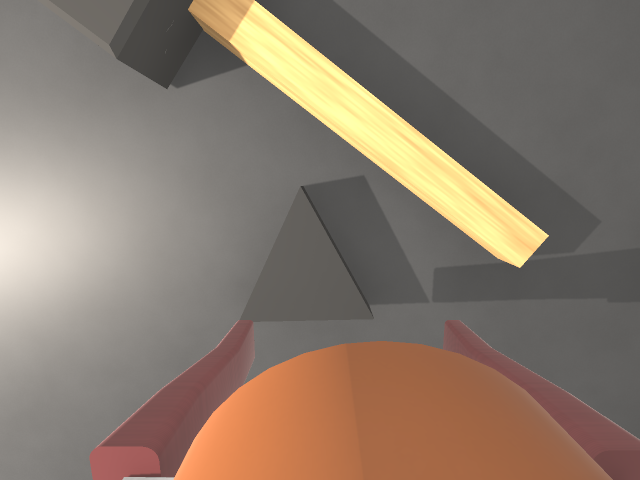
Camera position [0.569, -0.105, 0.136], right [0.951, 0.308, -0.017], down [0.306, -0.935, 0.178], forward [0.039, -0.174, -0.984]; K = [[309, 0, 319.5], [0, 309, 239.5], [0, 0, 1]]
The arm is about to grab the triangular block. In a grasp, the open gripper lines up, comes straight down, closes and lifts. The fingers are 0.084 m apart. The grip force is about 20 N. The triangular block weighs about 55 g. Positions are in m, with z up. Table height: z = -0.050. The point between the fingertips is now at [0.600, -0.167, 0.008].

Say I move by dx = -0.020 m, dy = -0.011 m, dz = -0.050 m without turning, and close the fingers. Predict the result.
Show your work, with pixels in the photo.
Open fingertips: [237, 305] and [375, 305]
Their height above the table: 0.007 m
Way in: clear.
The fingers overlap it by 0.013 m from their tips.
Width at the pads: 0.076 m
Once gripped, the pads press on it head-on.
Weight: about 55 g
Center of mass: [305, 272], 0.021 m horizontally from the middle of where it's gripped
The pads can hold that.
Answer: It's held firmly, and lifts cleanly.
